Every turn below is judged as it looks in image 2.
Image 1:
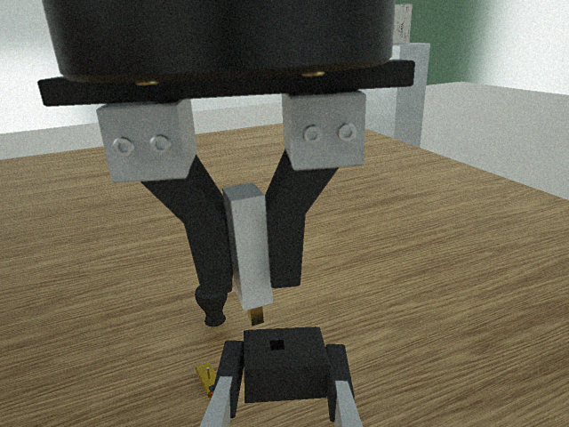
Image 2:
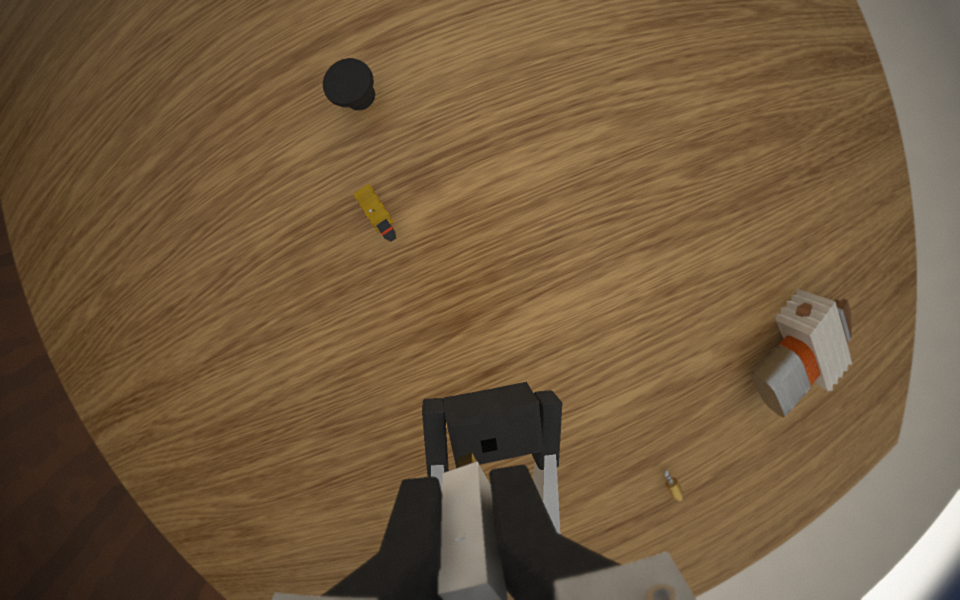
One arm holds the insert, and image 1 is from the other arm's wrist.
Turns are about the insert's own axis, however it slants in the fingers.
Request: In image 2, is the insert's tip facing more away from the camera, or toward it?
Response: Away
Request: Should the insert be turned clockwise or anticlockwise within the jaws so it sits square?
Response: Clockwise
